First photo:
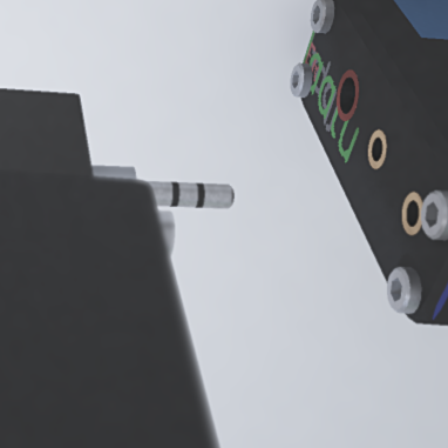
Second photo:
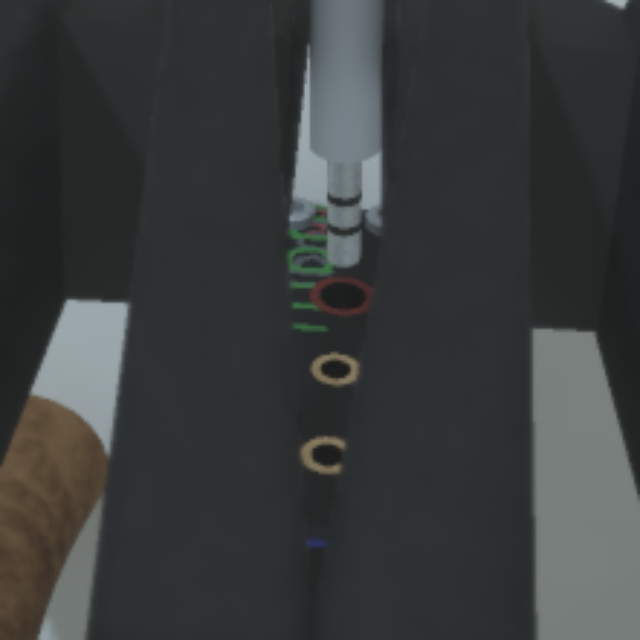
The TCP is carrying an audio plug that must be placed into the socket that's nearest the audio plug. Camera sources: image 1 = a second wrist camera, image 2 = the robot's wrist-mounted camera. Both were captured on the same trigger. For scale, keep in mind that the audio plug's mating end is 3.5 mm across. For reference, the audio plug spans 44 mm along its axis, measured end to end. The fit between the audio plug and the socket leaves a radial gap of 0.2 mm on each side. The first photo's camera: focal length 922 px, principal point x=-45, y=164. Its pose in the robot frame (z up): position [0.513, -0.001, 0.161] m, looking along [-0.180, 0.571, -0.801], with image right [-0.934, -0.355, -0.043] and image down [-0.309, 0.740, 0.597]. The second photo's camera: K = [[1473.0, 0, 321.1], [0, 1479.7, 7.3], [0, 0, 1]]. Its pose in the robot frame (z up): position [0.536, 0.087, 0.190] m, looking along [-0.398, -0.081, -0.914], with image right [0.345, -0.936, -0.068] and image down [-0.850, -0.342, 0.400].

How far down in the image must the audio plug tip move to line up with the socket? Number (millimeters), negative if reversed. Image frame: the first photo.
1
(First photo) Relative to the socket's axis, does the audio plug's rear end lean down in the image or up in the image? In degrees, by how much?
Down, 2°
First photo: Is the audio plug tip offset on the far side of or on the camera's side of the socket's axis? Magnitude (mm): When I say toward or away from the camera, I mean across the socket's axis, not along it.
0 mm
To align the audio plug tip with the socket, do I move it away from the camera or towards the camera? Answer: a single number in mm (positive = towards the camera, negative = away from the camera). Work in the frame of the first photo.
0
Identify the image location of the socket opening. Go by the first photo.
x=412, y=213
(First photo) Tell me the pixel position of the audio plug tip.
x=231, y=196
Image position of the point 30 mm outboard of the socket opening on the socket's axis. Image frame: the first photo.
x=200, y=198
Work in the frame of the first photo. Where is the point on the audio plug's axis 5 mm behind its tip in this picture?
x=196, y=195
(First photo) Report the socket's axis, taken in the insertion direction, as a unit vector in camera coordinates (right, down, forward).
[1.00, 0.07, 0.00]
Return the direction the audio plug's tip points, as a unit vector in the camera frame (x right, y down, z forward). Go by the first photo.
[1.00, 0.04, -0.02]
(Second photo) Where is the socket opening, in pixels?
x=327, y=455
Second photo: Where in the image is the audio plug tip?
x=343, y=261
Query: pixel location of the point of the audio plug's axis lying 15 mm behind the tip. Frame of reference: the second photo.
x=345, y=136
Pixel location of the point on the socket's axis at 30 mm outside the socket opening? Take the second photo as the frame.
x=341, y=226
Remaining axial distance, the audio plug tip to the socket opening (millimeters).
26 mm
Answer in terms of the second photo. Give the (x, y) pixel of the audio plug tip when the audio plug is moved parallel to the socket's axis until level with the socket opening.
x=331, y=453
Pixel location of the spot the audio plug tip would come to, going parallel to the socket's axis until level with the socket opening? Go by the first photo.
x=412, y=209
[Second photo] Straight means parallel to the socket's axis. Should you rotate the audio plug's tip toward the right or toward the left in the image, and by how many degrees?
Toward the left, 2°
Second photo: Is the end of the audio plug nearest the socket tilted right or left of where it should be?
right
